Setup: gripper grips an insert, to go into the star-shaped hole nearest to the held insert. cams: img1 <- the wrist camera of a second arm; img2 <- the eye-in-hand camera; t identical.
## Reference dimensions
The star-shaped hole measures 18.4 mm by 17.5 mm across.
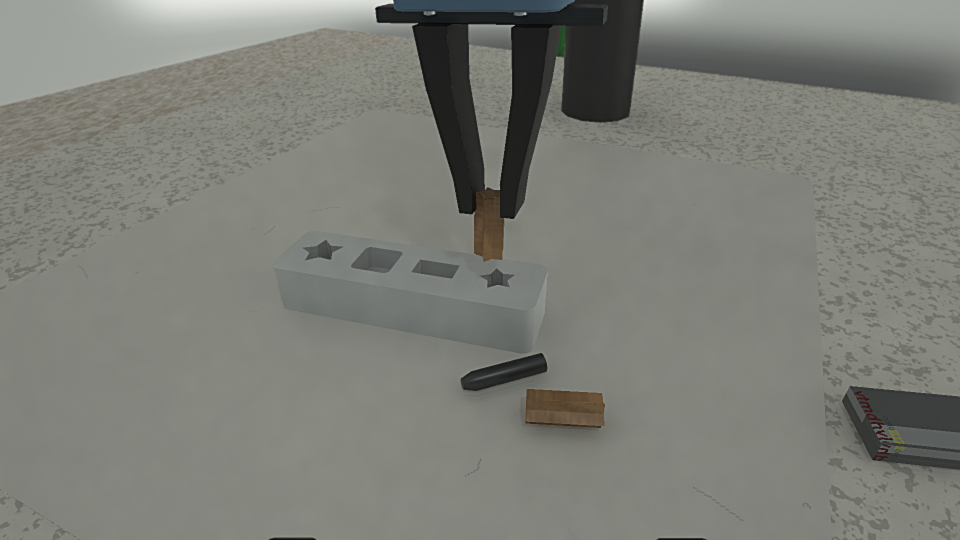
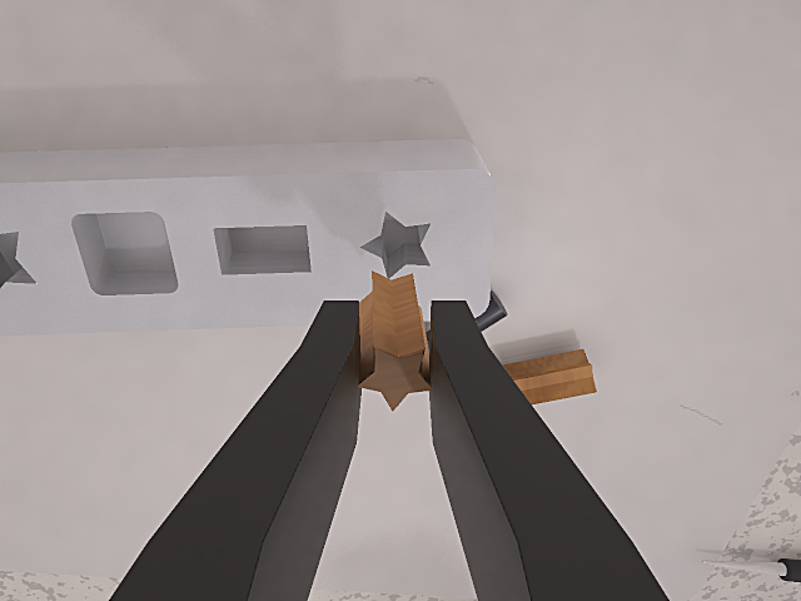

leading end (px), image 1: [489, 254]
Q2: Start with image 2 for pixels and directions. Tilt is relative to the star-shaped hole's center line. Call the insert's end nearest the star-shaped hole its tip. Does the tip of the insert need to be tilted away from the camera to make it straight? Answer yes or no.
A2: no
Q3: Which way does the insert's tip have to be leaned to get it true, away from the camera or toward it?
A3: Toward
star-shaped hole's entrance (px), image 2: [398, 246]
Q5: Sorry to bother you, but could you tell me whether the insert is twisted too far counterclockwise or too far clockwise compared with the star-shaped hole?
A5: Counterclockwise
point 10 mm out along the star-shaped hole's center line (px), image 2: [400, 263]
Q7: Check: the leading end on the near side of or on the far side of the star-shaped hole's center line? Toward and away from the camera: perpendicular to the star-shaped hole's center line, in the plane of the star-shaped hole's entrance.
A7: far side
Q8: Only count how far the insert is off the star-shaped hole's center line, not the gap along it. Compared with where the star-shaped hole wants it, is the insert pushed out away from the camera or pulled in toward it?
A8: Pushed out
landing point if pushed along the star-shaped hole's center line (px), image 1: [489, 283]
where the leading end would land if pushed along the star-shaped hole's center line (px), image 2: [388, 264]
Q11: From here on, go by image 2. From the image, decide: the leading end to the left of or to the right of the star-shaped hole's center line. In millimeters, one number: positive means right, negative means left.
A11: -2.8
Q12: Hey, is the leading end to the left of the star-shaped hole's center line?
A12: yes
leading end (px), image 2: [390, 296]
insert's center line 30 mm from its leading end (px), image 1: [491, 197]
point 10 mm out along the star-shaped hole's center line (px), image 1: [497, 262]
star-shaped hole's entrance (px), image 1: [497, 278]
